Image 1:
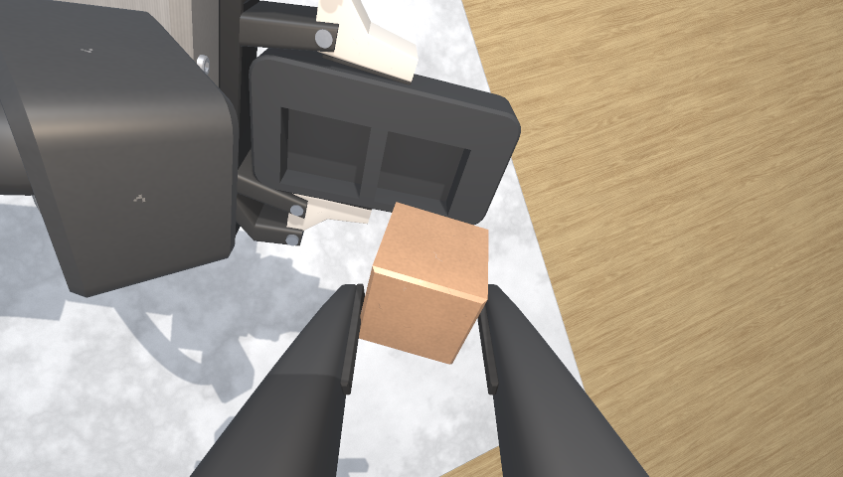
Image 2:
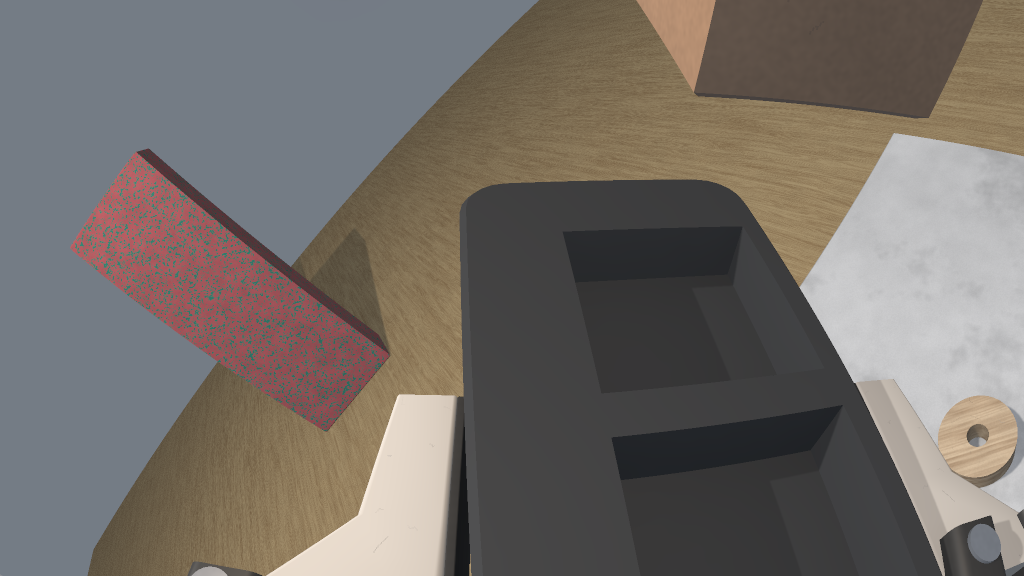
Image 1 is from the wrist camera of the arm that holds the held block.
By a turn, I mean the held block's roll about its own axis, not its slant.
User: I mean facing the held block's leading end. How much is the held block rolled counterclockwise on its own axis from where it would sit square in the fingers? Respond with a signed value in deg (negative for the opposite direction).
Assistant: 14
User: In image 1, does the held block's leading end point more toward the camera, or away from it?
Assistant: away
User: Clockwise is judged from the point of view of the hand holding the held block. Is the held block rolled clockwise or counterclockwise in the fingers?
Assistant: clockwise
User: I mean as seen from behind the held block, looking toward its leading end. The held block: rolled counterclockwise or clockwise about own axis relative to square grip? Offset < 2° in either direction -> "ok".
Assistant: clockwise
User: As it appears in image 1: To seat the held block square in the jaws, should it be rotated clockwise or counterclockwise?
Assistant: counterclockwise
